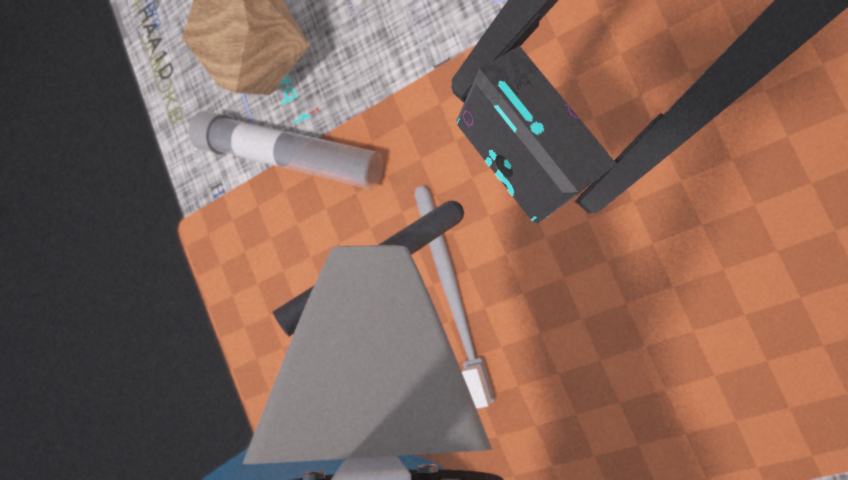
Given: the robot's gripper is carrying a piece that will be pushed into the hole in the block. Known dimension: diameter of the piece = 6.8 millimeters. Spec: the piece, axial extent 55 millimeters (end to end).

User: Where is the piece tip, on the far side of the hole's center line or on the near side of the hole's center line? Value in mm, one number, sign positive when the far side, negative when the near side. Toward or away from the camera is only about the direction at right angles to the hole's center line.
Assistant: 0.6
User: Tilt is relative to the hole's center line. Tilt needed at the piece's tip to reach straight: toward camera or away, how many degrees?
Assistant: Toward, 8°
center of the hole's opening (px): (503, 166)
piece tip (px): (460, 207)
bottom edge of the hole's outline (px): (510, 177)
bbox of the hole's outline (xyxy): [494, 155, 512, 178]
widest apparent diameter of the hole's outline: 26 px
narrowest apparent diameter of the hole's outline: 13 px
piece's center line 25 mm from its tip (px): (387, 254)
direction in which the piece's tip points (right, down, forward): [0.76, -0.50, 0.42]
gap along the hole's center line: 17.1 mm
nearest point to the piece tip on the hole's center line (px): (455, 198)
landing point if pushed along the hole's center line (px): (507, 175)
